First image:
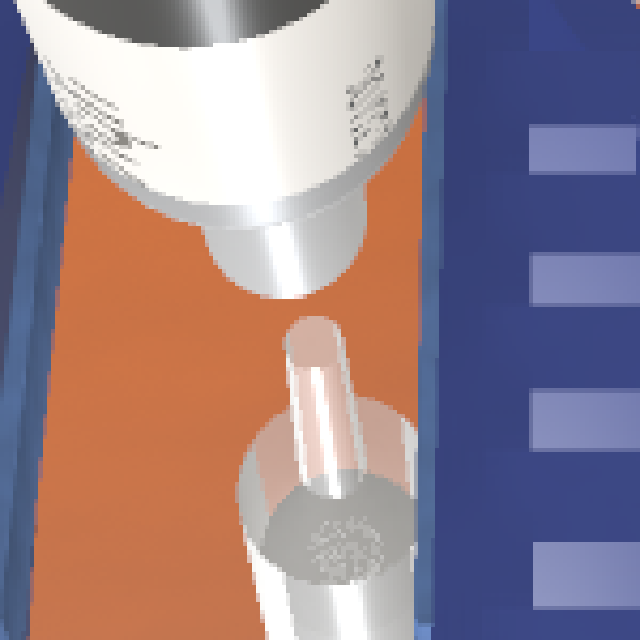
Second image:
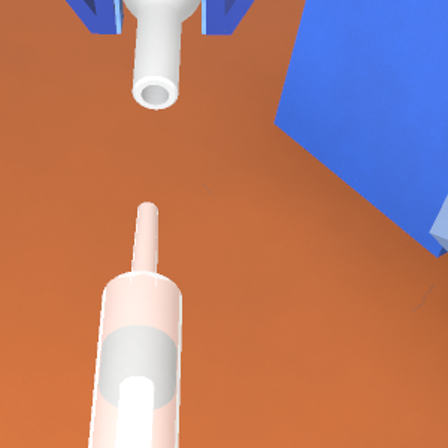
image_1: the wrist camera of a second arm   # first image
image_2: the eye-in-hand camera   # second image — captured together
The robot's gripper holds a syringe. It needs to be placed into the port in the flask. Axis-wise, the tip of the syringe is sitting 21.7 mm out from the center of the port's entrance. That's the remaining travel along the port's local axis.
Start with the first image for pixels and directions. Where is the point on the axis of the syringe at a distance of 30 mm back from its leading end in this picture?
[349, 574]

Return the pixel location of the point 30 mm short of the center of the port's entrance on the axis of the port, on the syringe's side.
[323, 381]

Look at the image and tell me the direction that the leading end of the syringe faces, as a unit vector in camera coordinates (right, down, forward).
[-0.02, -0.63, -0.78]

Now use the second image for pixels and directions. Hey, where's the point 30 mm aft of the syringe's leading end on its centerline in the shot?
[138, 370]

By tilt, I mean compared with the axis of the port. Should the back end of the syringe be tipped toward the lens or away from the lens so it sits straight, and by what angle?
Away from the lens, 11°

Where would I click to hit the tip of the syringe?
[147, 210]

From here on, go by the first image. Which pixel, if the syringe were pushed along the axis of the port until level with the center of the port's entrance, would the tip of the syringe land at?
[284, 219]

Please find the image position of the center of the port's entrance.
[285, 219]

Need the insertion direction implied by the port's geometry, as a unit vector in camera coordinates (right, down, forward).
[0.00, -0.46, -0.89]

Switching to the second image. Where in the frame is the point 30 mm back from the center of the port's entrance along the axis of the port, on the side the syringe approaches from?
[145, 258]

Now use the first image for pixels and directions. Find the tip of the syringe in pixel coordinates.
[313, 342]

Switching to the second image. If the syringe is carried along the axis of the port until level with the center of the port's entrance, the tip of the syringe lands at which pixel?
[154, 95]

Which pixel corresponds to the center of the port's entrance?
[155, 95]
